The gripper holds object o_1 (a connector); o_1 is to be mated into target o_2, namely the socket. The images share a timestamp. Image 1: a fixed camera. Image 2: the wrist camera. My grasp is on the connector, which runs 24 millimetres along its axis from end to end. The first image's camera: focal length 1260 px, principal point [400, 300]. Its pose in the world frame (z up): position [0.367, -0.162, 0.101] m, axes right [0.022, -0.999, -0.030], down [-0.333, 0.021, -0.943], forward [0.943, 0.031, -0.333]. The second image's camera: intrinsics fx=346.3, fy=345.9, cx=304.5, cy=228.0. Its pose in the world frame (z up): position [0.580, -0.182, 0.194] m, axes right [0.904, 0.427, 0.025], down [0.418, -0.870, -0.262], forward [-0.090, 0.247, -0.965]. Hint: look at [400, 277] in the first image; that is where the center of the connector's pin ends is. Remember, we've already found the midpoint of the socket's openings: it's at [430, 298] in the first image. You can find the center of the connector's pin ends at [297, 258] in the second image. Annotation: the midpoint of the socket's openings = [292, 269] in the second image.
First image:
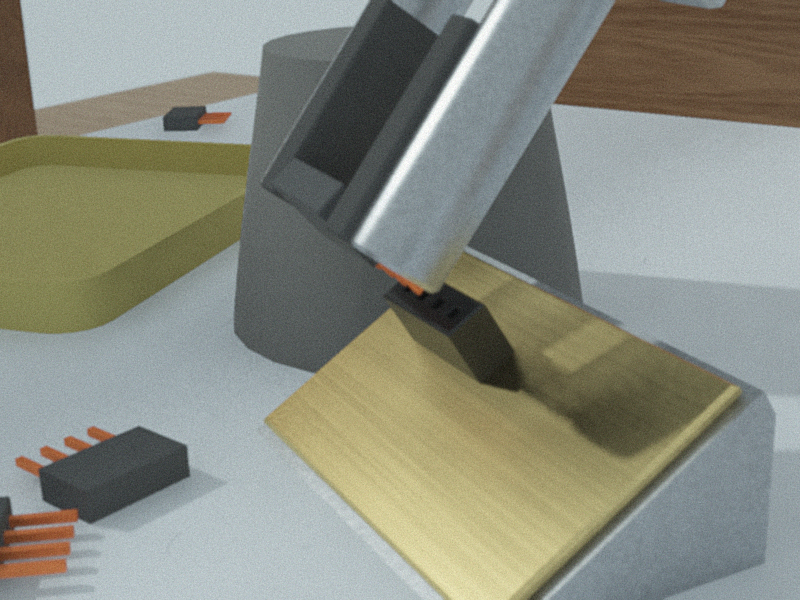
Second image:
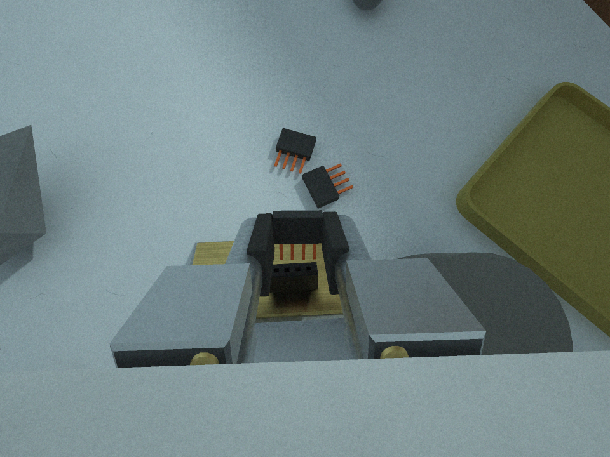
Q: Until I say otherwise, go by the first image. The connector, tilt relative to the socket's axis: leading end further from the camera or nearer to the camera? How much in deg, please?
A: further, 1 degree
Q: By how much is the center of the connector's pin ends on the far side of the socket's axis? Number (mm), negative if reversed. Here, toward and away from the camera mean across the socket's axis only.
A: 2.2
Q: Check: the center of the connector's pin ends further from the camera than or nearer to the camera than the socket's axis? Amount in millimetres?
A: further, 2.2 mm
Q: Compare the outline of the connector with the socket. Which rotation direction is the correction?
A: Counterclockwise
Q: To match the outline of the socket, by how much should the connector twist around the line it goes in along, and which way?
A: Anticlockwise, 2°.
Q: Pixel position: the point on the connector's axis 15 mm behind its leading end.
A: [343, 221]
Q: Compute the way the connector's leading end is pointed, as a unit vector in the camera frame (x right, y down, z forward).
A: [0.62, 0.60, 0.51]
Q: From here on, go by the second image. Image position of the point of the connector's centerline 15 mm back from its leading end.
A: [297, 232]
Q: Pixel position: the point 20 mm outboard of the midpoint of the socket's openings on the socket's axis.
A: [291, 239]
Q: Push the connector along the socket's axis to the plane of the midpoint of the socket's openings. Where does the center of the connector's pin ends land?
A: [298, 266]
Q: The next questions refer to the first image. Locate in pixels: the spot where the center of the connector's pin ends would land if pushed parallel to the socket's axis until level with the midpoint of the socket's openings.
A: [416, 300]
